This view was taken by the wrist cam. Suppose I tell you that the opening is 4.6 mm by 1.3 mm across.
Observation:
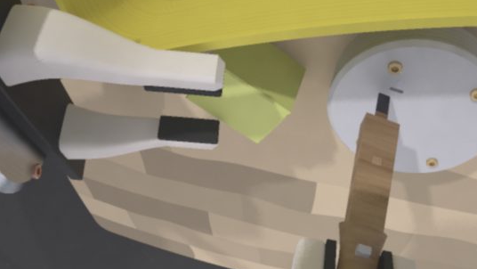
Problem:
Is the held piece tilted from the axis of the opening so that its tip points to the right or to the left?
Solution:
right
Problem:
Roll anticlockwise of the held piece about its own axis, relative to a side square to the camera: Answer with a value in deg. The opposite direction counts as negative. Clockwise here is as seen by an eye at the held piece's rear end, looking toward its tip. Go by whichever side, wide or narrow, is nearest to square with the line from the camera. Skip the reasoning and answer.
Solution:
-15
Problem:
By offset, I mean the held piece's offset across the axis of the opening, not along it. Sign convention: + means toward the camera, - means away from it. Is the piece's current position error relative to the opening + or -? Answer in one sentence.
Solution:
The error is -.
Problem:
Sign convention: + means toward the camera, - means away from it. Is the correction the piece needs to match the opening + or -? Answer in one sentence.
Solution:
The correction is +.
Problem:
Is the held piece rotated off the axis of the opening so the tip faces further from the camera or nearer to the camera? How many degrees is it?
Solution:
1° further
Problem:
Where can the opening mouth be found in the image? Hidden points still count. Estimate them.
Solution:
(396, 90)
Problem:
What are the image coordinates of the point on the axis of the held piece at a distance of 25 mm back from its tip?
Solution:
(375, 155)
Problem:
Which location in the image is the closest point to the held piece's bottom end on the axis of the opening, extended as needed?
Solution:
(396, 93)
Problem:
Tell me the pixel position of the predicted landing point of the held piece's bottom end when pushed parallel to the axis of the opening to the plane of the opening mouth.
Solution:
(384, 92)
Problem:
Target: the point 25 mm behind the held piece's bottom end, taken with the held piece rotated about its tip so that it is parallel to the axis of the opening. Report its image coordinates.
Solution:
(378, 156)
